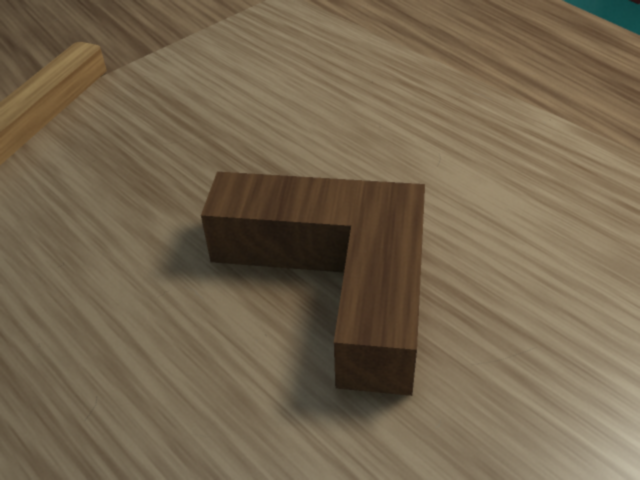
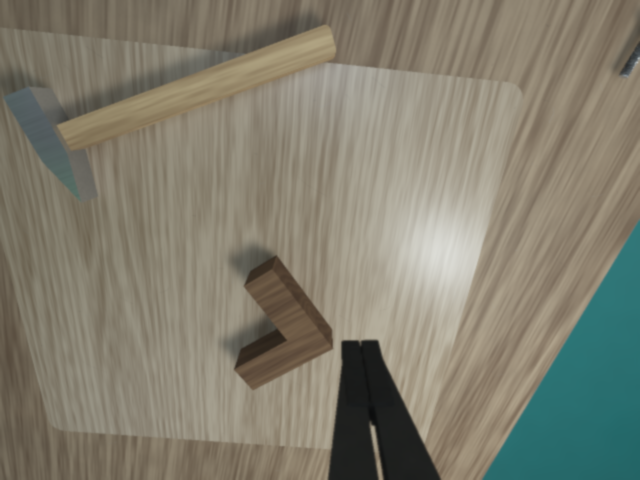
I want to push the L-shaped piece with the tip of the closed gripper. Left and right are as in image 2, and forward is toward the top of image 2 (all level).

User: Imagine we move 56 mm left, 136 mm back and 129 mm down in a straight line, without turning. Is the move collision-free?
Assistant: Yes
